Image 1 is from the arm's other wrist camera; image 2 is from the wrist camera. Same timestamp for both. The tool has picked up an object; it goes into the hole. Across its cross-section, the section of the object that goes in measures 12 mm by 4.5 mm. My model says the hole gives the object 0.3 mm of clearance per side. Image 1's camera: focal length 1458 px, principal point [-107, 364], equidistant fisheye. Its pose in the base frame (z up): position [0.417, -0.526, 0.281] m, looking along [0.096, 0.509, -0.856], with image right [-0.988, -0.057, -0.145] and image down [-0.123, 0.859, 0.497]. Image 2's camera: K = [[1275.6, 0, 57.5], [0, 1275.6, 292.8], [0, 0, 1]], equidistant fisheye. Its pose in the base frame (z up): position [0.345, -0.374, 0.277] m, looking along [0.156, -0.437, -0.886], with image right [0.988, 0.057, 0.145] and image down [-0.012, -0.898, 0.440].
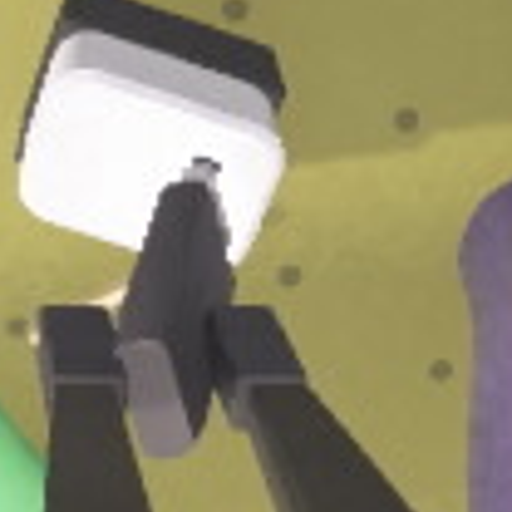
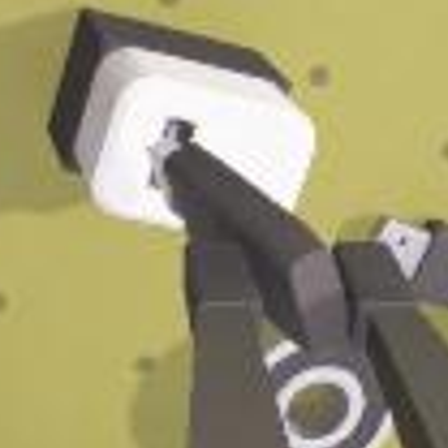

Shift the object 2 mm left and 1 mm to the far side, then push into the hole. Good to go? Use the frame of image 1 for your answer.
Not yet. Tilt the object's rear end 9.0° right, pivoting on its leading end. Twist it 35.8° clockwise, as seen from its rear end. Then make that move, and guide it straight in.
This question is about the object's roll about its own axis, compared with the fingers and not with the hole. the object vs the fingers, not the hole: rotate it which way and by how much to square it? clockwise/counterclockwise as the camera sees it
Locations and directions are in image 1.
clockwise, 20.8°
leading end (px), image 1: [207, 202]
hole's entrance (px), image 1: [192, 194]
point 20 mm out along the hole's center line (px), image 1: [198, 253]
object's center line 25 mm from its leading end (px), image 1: [186, 283]
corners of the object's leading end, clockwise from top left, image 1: [181, 167], [211, 161], [233, 236], [203, 242]
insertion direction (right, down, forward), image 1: [0.15, -0.50, 0.86]
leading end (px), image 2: [167, 172]
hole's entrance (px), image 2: [172, 155]
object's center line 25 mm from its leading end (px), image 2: [231, 226]
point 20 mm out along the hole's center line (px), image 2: [201, 200]
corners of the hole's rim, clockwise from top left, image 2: [168, 116], [197, 123], [175, 192], [146, 186]
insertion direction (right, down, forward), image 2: [-0.15, -0.44, 0.89]
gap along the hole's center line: 5 mm
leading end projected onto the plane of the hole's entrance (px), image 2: [160, 161]
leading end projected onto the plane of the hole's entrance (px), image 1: [205, 188]
